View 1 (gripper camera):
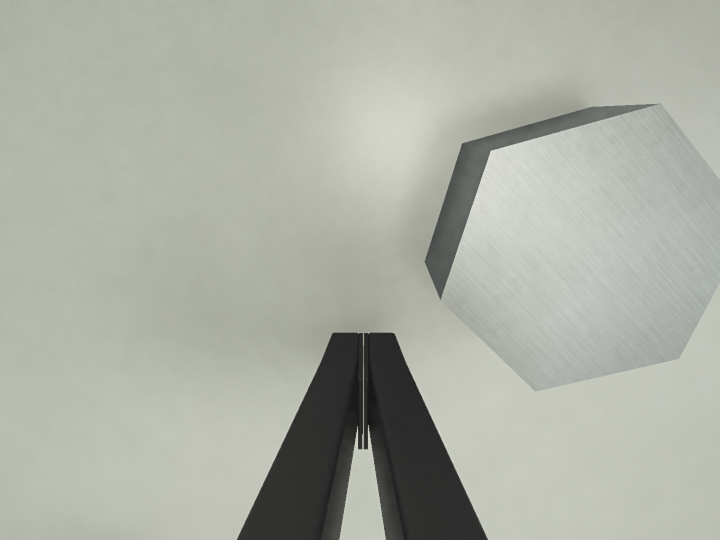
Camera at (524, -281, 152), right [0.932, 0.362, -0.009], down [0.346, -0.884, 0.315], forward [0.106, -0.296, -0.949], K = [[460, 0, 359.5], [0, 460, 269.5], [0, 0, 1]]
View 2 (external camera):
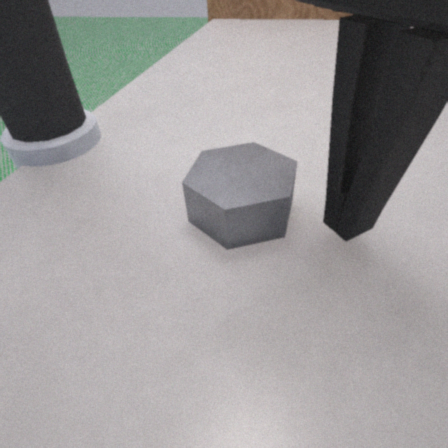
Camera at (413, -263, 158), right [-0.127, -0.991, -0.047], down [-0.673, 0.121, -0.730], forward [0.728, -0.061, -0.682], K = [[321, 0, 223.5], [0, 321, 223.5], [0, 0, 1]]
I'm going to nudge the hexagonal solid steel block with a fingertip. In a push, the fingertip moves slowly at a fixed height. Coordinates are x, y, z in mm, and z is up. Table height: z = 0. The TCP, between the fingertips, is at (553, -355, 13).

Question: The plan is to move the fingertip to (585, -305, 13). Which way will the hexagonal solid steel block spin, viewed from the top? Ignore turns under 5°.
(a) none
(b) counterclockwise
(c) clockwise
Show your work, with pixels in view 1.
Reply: The push goes from (363, 363) to (513, 266).
In view 1, it goes mostly right.
The center of mass is at (564, 244). Projected to the push's height, it's at (557, 240).
The push's line passes through the center of mass.
Pushing right, through the center of mass, slides it with almost no turn.
Answer: a
